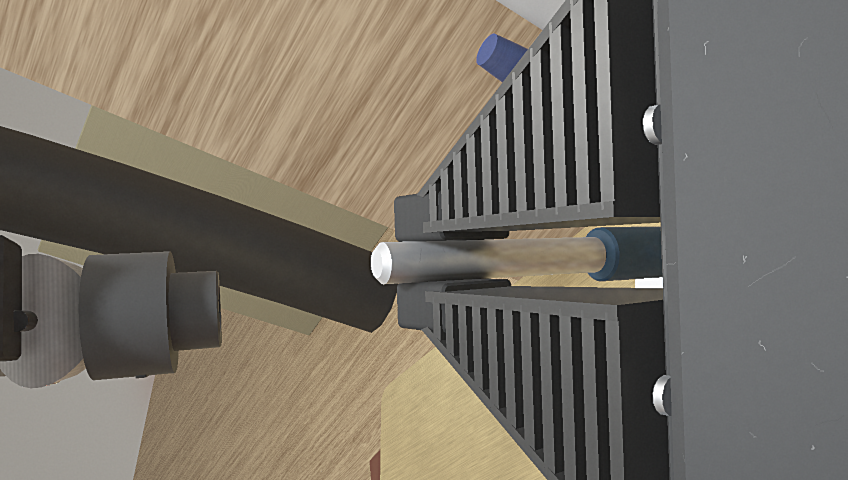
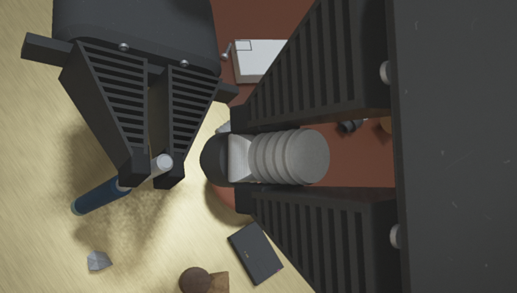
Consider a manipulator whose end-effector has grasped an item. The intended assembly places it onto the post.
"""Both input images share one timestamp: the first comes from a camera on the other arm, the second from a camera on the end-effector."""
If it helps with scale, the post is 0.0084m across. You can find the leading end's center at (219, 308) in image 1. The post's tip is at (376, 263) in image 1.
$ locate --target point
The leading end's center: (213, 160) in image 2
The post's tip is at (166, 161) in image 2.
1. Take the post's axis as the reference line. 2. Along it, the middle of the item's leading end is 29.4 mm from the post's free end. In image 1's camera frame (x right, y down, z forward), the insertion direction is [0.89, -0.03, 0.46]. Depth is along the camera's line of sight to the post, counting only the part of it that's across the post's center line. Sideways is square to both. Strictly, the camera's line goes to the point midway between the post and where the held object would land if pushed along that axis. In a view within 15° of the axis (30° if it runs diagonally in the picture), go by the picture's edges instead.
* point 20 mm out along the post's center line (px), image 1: (276, 267)
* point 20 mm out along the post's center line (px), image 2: (186, 151)
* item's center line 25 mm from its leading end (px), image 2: (249, 158)
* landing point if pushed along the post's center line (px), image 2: (180, 174)
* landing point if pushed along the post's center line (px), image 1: (366, 298)
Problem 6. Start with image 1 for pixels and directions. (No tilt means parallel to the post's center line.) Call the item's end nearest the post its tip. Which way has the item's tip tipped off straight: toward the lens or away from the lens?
Toward the lens, by 12°.
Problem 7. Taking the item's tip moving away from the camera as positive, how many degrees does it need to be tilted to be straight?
12°
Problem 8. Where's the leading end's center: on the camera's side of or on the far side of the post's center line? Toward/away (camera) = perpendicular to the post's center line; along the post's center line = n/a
far side
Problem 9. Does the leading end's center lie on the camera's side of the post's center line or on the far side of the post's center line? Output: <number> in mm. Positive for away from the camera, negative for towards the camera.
6.0
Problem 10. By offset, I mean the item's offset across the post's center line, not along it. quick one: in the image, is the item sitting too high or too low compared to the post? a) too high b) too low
b
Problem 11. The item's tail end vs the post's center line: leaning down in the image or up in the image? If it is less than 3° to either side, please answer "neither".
neither
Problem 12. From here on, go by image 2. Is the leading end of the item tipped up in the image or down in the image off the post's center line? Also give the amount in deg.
11° up
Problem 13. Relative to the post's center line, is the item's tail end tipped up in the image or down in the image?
down
